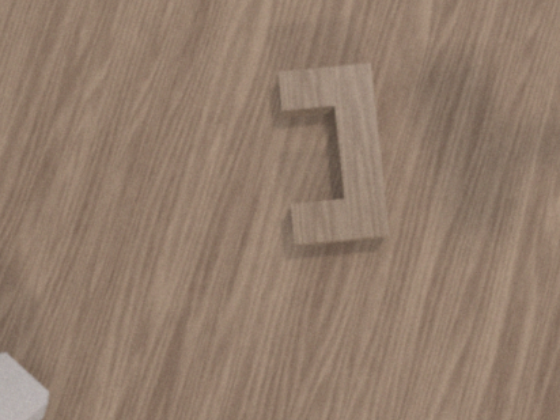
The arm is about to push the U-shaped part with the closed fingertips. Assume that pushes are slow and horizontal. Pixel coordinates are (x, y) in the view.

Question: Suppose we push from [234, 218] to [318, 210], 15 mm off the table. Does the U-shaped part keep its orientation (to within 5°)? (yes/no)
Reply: no
